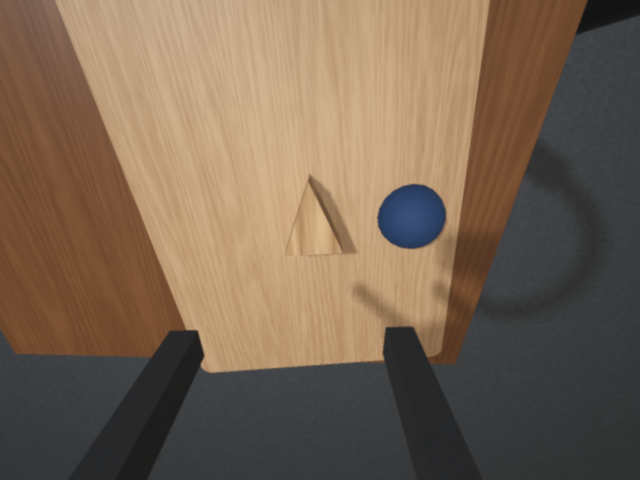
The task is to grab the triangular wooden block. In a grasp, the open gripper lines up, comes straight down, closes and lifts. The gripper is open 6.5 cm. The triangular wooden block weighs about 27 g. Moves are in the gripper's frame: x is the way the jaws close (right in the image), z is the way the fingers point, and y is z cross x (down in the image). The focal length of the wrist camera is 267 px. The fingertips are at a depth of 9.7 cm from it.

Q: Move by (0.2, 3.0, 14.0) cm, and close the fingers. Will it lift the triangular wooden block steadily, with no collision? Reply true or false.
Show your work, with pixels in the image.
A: Open fingertips: (273, 243) and (347, 242)
Their height above the table: 1.1 cm
Way in: clear.
The fingers overlap it by 2.1 cm from their tips.
Width at the pads: 4.7 cm
Once gripped, the pads press on it head-on.
Weight: about 27 g
Center of mass: (312, 224), 1.9 cm horizontally from the middle of where it's gripped
The pads can hold that.
Answer: true
